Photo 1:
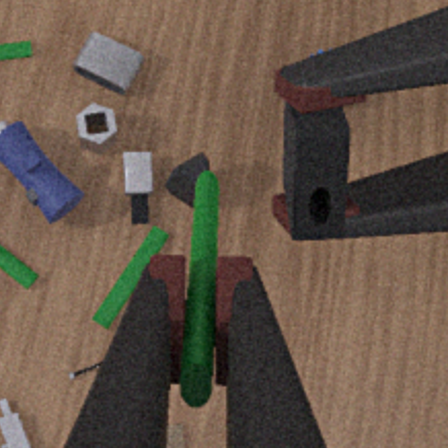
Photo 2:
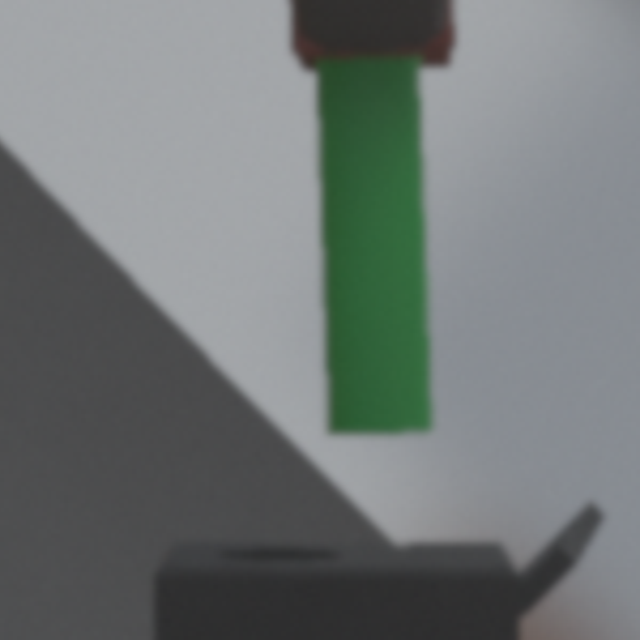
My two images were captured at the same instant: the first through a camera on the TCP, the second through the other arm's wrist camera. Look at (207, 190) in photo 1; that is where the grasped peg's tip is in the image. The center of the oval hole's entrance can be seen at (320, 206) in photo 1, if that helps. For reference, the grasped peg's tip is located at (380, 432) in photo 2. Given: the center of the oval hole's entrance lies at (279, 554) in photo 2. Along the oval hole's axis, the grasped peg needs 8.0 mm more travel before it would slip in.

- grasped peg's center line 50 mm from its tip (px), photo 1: (199, 324)
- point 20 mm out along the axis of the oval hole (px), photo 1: (329, 248)
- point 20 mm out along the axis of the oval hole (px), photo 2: (278, 334)
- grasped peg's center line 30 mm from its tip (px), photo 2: (370, 151)
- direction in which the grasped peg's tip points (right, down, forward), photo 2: [0.03, 1.00, -0.06]
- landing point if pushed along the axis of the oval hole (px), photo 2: (380, 507)
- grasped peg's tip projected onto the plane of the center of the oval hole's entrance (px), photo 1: (207, 175)
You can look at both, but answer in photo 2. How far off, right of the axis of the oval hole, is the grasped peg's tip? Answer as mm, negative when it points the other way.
9.9
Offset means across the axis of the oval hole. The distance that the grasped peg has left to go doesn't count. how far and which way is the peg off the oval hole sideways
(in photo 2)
9.9 mm right
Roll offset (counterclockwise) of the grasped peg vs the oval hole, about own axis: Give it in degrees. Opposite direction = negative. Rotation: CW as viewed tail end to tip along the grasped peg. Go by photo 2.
-2
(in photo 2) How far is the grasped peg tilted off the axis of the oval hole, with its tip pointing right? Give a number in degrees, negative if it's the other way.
2
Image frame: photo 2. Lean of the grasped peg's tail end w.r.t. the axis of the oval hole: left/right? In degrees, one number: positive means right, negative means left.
-2
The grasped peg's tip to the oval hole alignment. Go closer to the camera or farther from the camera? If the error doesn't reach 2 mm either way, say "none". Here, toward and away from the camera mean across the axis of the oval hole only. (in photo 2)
closer
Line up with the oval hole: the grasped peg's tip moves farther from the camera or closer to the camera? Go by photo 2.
closer
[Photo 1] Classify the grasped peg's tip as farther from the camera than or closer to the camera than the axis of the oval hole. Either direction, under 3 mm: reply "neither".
closer
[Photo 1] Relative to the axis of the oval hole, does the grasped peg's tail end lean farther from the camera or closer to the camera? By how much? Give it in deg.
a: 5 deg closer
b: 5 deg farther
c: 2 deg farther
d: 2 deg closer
c
